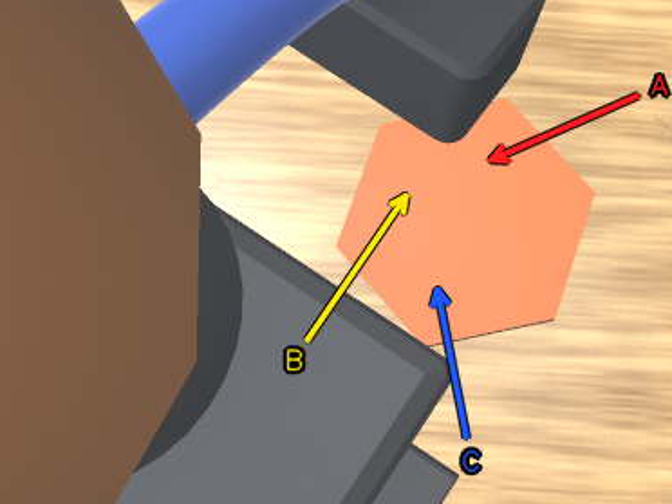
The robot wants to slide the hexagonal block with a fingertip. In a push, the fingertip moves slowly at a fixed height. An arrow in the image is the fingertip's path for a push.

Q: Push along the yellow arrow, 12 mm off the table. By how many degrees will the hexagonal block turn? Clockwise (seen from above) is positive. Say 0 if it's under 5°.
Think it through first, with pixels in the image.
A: The push goes from (307, 339) to (405, 196).
In the image, it goes mostly up.
The center of mass is at (467, 223).
The push's line passes left of the center of mass.
Pushing up, left of the center of mass, turns it clockwise.
Answer: 22
